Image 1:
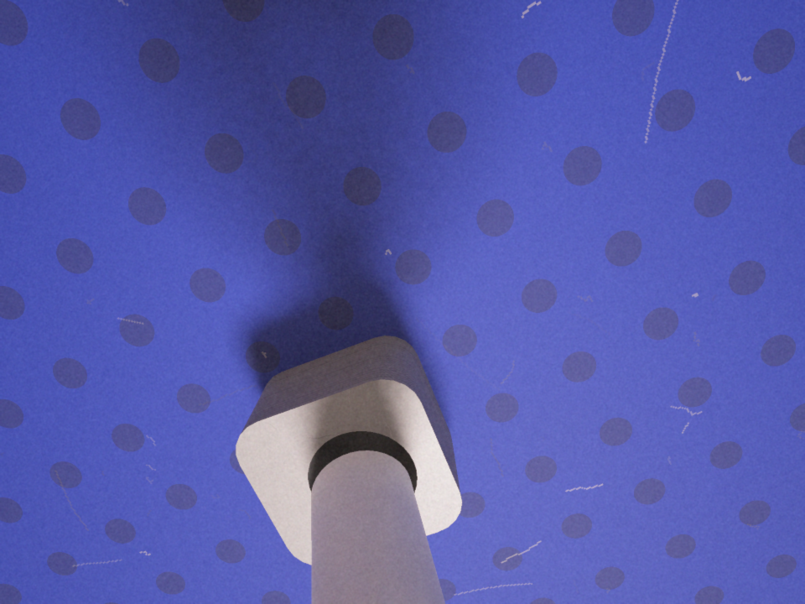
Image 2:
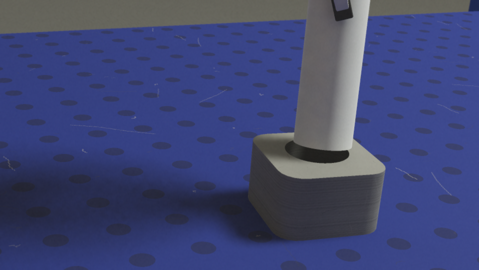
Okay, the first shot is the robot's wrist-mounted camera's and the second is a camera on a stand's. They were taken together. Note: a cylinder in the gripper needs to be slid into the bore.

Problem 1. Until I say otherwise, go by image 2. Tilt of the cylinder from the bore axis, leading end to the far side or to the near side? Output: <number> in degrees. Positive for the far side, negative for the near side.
-9
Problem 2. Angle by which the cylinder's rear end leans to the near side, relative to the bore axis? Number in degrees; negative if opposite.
-9
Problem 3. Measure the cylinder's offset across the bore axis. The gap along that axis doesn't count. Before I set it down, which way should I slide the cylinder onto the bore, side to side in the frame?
Left
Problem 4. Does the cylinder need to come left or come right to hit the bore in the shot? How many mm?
Left, 2 mm
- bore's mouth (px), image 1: (362, 478)
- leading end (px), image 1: (362, 493)
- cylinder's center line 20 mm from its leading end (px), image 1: (368, 541)
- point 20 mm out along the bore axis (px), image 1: (357, 523)
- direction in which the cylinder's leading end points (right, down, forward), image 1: [-0.16, -0.32, 0.93]
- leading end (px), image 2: (322, 143)
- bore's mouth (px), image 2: (316, 150)
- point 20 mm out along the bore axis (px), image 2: (321, 115)
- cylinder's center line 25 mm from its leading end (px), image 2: (327, 98)
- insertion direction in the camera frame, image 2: [-0.07, 0.93, 0.36]
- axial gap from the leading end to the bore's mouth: 4 mm
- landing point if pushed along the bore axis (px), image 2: (321, 150)
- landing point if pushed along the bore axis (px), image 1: (363, 485)
